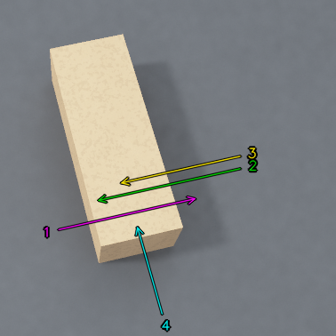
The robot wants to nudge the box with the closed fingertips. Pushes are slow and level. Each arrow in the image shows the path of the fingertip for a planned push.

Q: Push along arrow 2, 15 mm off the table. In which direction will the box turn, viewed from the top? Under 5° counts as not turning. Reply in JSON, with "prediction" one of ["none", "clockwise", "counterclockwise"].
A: {"prediction": "clockwise"}
